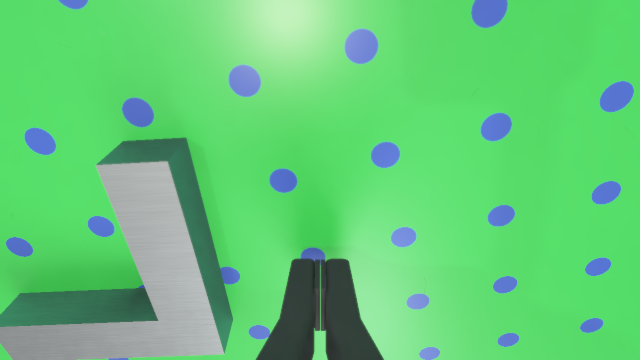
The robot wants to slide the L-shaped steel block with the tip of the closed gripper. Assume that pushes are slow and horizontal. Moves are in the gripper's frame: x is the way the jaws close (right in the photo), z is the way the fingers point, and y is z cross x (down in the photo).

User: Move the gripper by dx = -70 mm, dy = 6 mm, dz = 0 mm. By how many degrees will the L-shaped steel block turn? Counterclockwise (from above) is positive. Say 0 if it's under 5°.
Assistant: 0
